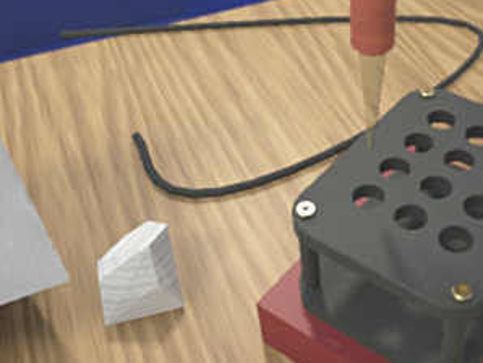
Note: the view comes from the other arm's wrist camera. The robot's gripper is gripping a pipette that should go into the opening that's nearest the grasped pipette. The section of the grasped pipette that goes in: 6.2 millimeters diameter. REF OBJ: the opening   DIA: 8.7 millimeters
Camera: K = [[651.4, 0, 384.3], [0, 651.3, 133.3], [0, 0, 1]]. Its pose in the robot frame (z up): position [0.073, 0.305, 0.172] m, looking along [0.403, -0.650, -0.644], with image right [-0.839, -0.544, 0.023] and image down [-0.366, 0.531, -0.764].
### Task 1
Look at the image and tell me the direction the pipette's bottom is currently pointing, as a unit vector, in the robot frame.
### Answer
[0.00, 0.00, -1.00]
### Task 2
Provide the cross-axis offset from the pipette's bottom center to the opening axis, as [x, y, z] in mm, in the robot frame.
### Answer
[-0.3, 1.5, 0.0]
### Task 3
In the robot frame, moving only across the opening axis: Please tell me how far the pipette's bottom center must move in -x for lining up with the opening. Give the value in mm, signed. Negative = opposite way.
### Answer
0
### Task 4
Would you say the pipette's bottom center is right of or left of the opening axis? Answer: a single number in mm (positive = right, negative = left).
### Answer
1
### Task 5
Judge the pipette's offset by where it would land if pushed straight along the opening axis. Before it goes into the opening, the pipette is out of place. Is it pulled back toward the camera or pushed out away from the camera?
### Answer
Pushed out
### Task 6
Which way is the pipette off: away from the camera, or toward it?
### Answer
away
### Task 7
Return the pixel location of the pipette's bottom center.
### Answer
(371, 148)
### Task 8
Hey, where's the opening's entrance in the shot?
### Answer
(368, 196)
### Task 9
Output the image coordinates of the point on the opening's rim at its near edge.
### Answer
(368, 208)
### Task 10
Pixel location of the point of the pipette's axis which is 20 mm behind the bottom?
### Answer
(372, 80)
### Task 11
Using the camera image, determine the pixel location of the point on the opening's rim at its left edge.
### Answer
(351, 196)
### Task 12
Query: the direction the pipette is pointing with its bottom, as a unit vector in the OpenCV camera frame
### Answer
[-0.02, 0.76, 0.64]
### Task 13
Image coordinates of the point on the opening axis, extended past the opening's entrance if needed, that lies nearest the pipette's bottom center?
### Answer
(368, 151)
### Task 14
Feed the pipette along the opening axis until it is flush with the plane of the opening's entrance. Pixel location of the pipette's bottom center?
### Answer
(370, 192)
